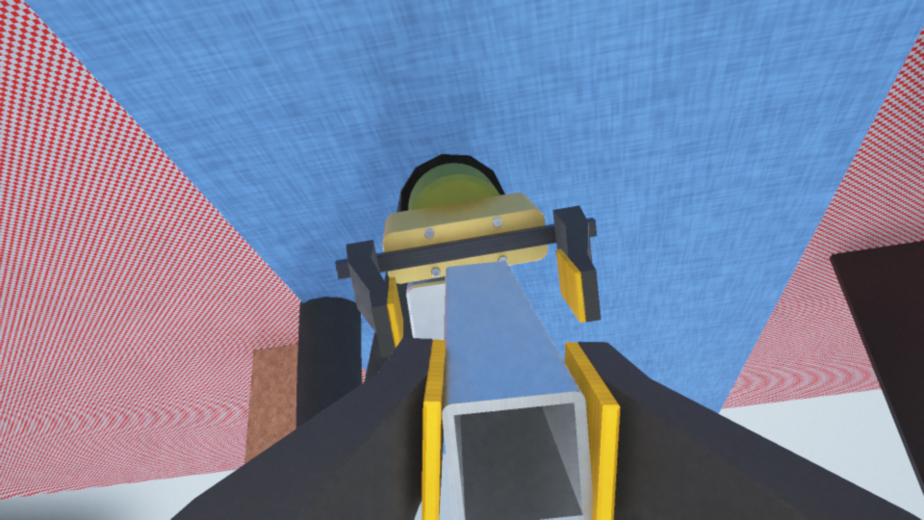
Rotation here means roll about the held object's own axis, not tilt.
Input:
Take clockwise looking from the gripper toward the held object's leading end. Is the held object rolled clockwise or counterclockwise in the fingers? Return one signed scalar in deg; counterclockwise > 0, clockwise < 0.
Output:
7
